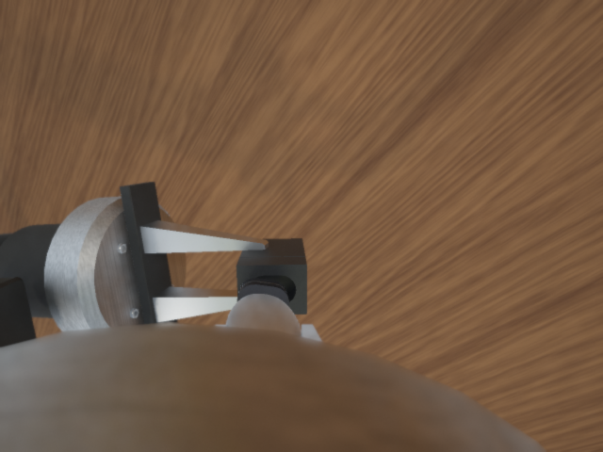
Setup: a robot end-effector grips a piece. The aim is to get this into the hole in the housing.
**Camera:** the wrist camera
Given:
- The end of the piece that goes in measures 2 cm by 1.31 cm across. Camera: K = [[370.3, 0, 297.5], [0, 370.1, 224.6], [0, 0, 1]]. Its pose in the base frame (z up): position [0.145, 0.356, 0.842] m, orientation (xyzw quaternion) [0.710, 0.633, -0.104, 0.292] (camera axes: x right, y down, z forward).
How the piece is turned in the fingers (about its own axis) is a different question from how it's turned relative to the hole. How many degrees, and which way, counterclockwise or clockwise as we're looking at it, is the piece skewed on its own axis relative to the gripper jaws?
9.0 degrees clockwise
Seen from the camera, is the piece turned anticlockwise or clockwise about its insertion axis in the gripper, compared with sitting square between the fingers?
Clockwise
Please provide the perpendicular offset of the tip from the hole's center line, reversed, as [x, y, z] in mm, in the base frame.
[0.6, 3.1, -2.1]
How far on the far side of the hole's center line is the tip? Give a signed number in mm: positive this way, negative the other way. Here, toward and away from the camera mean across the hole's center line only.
0.6
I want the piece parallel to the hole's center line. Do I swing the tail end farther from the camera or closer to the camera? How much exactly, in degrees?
9.6° farther
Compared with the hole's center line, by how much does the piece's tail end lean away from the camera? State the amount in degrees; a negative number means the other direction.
-9.6
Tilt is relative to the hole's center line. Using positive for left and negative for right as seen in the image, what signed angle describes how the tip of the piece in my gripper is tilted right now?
2.8°
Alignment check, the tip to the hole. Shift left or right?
right
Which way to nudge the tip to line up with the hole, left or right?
right
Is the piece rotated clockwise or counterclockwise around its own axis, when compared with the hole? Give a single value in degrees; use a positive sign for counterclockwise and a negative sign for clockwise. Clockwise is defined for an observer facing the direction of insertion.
-10.2
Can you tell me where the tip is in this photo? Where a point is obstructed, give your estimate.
(262, 294)
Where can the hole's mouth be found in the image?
(272, 290)
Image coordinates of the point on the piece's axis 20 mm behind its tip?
(263, 307)
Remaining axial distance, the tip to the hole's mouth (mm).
3.7 mm
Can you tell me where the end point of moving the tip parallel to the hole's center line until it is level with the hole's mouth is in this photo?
(263, 290)
